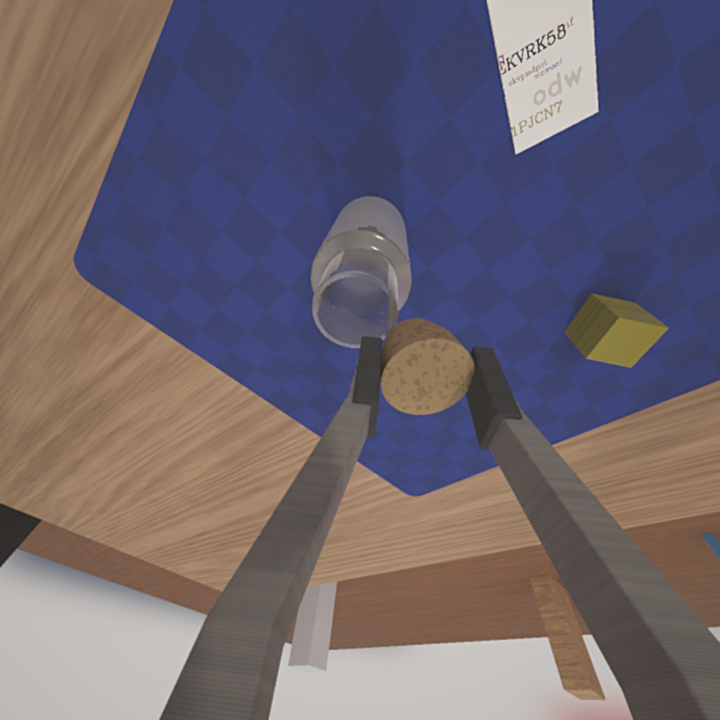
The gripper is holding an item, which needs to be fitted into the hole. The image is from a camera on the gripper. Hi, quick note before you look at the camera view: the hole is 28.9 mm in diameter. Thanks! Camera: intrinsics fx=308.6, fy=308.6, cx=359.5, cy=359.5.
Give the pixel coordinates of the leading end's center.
(412, 343)

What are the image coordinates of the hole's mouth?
(354, 313)

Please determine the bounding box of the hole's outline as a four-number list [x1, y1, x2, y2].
[317, 276, 392, 344]

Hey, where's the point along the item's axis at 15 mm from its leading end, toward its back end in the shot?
(421, 365)

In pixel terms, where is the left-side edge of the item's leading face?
(384, 344)

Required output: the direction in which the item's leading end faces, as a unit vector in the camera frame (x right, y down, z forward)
[-0.07, -0.55, 0.84]

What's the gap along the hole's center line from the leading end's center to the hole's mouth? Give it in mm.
2.9 mm

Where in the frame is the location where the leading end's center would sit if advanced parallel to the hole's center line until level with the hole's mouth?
(411, 339)

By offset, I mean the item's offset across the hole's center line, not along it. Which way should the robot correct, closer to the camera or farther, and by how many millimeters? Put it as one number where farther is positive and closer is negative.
-10.8 mm

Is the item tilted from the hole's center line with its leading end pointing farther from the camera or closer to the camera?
Farther

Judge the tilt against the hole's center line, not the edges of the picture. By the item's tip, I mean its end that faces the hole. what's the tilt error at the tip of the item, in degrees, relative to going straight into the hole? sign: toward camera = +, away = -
-4°

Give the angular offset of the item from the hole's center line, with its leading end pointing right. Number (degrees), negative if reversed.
-9
